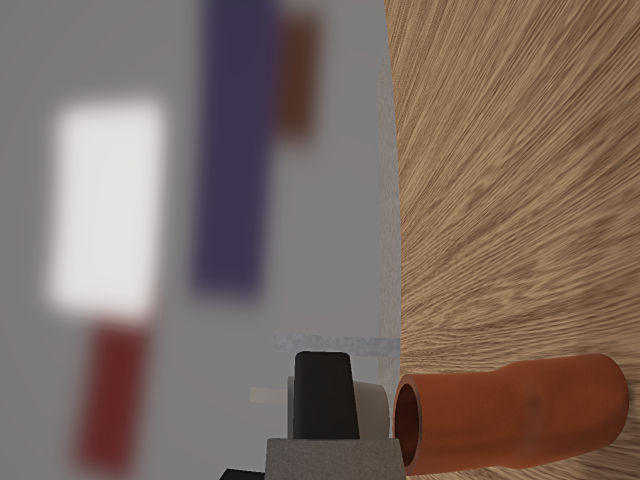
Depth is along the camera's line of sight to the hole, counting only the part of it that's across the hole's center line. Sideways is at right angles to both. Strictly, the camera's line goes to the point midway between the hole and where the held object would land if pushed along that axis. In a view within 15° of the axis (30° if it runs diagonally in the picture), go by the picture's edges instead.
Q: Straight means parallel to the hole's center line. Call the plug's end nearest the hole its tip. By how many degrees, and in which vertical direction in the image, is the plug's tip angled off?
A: 4° up

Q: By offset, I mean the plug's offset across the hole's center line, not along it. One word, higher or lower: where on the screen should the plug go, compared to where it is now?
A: lower

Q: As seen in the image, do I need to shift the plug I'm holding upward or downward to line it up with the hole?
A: downward

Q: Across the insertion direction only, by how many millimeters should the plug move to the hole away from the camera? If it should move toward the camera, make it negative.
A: -2.5 mm

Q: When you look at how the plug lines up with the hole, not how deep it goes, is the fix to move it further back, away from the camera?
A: No
